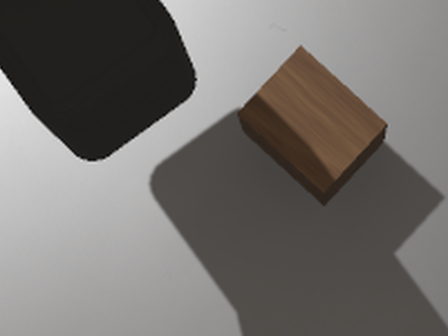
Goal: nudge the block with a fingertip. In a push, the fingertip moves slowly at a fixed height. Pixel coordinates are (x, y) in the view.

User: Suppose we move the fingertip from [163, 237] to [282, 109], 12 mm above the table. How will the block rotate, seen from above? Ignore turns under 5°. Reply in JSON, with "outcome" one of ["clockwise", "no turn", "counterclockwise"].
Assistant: {"outcome": "clockwise"}
